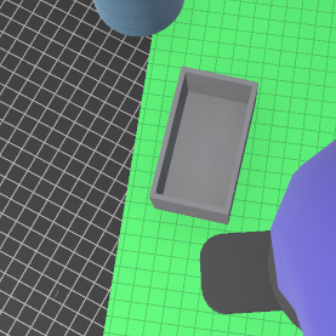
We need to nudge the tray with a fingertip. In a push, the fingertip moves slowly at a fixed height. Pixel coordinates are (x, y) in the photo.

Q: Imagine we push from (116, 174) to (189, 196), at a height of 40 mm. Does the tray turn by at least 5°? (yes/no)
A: yes
